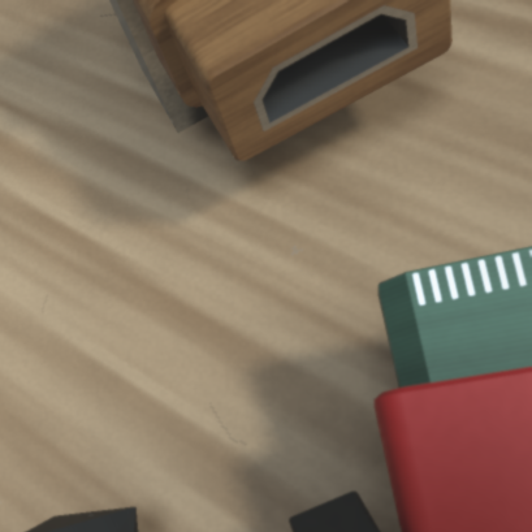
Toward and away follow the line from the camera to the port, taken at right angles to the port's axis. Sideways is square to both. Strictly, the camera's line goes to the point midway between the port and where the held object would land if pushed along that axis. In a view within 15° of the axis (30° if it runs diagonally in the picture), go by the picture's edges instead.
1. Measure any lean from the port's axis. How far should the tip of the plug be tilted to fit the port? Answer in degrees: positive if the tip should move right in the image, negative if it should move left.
-19°

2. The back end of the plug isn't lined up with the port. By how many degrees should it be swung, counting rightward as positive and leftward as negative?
+19°

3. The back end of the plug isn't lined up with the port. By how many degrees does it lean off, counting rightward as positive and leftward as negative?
-19°

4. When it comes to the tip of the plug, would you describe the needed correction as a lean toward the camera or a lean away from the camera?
Away

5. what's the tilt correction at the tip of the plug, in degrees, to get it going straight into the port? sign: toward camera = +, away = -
-12°

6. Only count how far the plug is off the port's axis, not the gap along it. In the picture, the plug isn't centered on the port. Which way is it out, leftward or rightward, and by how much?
Leftward, 1 mm
